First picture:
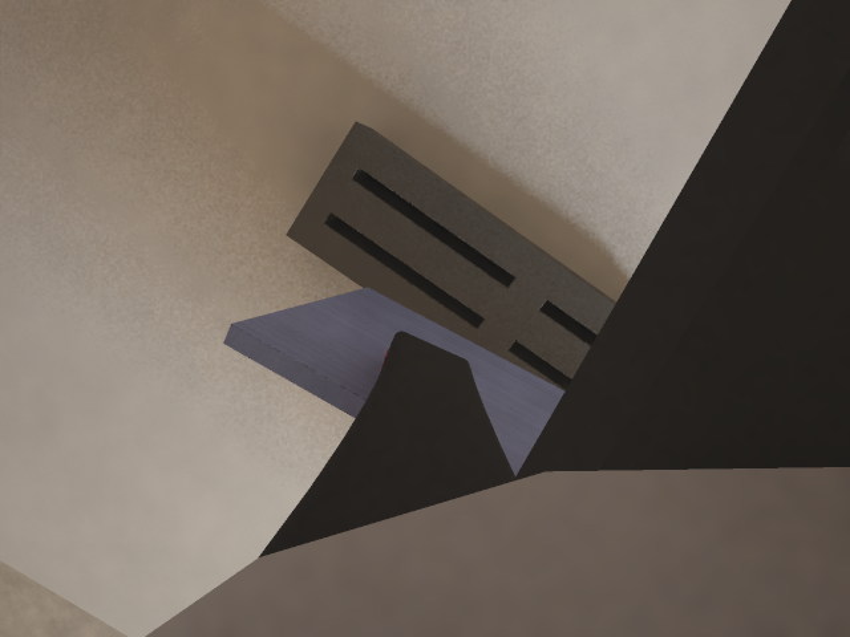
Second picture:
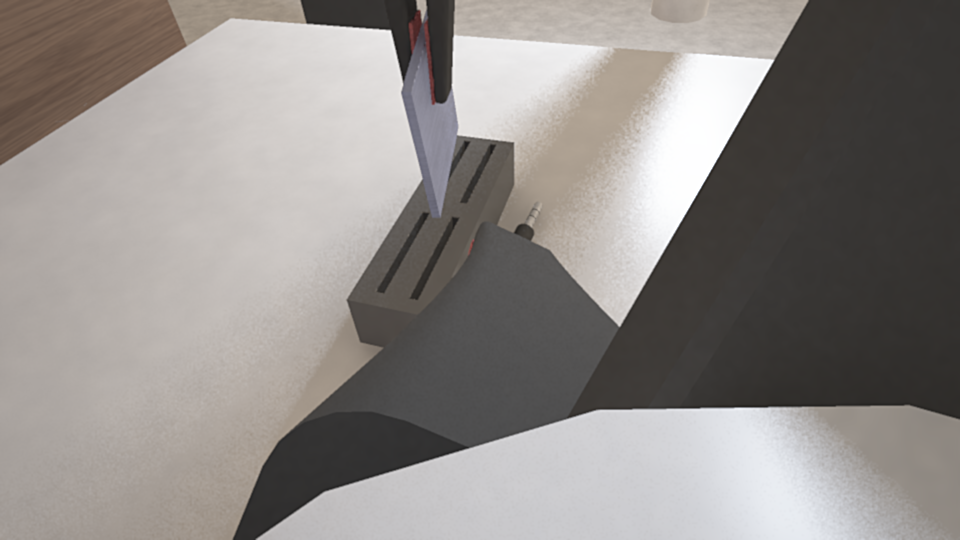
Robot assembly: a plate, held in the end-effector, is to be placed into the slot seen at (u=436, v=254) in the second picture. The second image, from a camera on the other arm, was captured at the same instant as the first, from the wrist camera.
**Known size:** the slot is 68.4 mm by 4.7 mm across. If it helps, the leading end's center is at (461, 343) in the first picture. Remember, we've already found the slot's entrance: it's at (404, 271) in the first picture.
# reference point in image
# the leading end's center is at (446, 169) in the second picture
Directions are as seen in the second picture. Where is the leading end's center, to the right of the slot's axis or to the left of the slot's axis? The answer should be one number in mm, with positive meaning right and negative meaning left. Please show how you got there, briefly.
Leading end at (446, 169), slot at (436, 254)
Gap along the axis ≈ 39.7 mm
Pushed straight in, it lands at (452, 225)
Its miss has a component of 19.5 px right
Scale that way ≈ 1.74 px/mm
Offset = 19.5 / 1.74 = 11.2 mm
Final answer: 11.2

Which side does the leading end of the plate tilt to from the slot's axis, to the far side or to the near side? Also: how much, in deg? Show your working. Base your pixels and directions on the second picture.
If it were straight, the plate would be seen about 56° from end-on
It's seen about 46° from end-on
Its rear end leans 56 - 46 = 10° to the near side, so its leading end points to the far side
Final answer: far side, 10°

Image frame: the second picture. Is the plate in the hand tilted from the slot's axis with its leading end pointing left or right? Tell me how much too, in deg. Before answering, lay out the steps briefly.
Leading end at (446, 169)
50 mm back along its center line: (431, 93)
If it were straight, that would be at (437, 82)
The difference has a component of 7.4 px left
At about 2.11 px/mm, that's 7.4 / 2.11 = 3.5 mm
Its rear end leans asin(3.5 / 50) = 4° that way, so its leading end points right
Final answer: right, 4°

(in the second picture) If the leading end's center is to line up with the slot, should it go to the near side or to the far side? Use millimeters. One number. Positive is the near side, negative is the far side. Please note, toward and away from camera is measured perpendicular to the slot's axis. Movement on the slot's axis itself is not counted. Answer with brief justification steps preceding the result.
Leading end at (446, 169), slot at (436, 254)
Gap along the axis ≈ 39.7 mm
Pushed straight in, it lands at (452, 225)
Its miss has a component of 27.6 px to the far side
Scale that way ≈ 1.15 px/mm
Offset = 27.6 / 1.15 = 24.0 mm
Final answer: 24.0

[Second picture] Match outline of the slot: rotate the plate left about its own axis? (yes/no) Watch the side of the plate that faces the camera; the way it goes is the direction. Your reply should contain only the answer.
yes

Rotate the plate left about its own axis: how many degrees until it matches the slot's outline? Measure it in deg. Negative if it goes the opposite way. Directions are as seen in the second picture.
10
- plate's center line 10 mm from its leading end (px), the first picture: (455, 350)
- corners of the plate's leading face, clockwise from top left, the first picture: (368, 287), (566, 391), (559, 403), (362, 299)
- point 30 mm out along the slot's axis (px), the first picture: (394, 287)
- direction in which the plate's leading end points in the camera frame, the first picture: [0.23, -0.14, 0.96]
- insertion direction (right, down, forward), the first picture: [0.08, -0.24, 0.97]
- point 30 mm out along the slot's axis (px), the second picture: (430, 213)
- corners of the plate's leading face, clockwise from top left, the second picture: (451, 127), (458, 127), (440, 217), (432, 217)
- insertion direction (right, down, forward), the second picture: [0.04, 0.71, 0.70]
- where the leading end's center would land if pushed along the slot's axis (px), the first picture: (463, 313)

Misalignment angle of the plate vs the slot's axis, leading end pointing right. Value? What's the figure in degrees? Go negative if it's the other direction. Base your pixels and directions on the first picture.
9

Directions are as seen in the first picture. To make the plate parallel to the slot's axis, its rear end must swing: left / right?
right

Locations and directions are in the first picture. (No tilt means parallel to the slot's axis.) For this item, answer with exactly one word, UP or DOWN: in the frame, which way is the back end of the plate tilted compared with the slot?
UP

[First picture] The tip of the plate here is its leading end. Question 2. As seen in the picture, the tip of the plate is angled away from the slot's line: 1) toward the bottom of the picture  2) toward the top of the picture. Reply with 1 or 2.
1

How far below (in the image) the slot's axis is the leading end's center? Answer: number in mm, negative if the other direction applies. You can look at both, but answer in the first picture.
15.3
